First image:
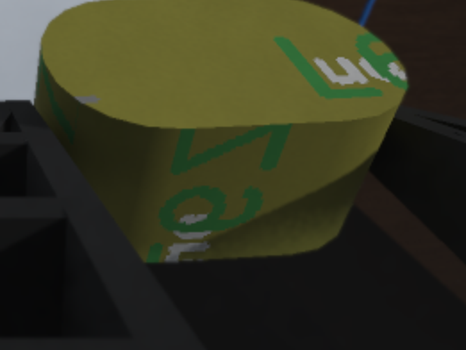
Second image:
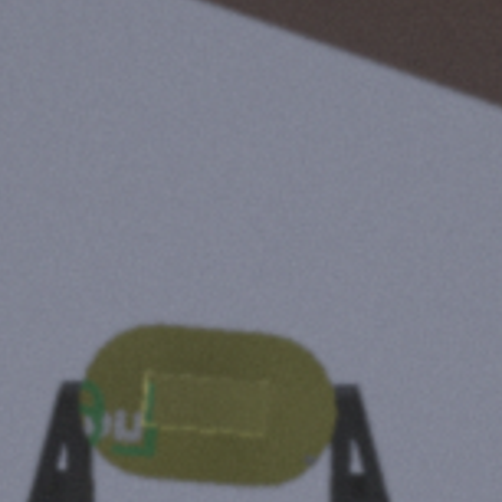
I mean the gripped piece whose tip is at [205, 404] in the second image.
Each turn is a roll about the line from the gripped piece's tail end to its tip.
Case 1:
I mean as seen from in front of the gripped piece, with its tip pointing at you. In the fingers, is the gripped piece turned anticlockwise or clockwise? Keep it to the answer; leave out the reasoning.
Clockwise
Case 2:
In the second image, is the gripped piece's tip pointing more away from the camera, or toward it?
Toward
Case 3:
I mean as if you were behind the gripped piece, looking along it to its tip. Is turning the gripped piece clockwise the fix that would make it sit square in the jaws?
Yes
